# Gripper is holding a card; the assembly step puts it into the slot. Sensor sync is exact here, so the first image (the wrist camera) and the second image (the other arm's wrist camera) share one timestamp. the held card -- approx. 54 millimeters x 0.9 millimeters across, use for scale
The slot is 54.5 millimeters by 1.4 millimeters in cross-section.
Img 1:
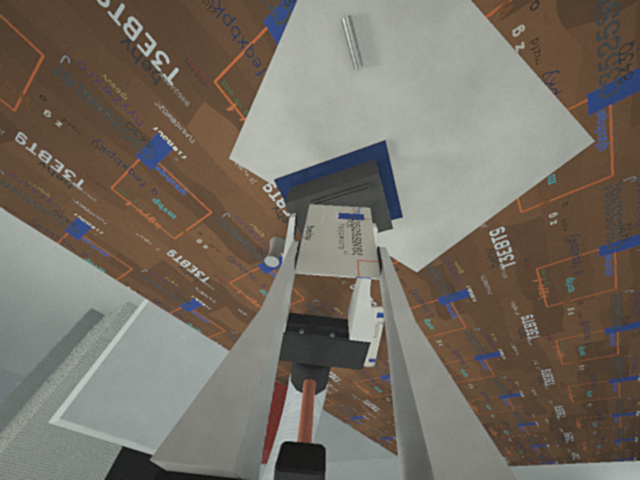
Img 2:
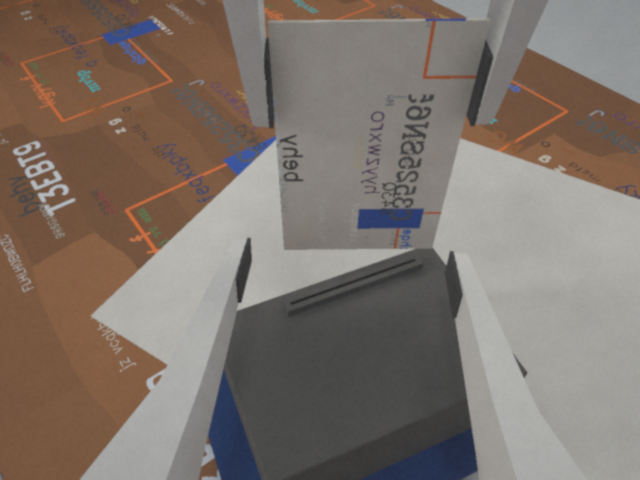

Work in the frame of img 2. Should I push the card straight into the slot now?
Not yet. Twist the card 23° counterclockwise, as seen from its rear end. Then push it straight in.
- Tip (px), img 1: [339, 206]
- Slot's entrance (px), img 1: [340, 195]
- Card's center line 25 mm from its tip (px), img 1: [339, 222]
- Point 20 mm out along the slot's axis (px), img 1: [339, 206]
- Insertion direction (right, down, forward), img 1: [0.08, -0.61, 0.78]
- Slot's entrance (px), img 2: [354, 281]
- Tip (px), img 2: [357, 248]
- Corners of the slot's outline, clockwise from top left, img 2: [292, 301], [412, 259], [414, 261], [293, 304]
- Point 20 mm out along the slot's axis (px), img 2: [357, 248]
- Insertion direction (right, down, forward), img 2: [0.01, 0.66, 0.75]
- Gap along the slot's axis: 20 mm
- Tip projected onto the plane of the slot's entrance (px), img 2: [354, 281]
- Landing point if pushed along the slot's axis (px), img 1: [340, 195]
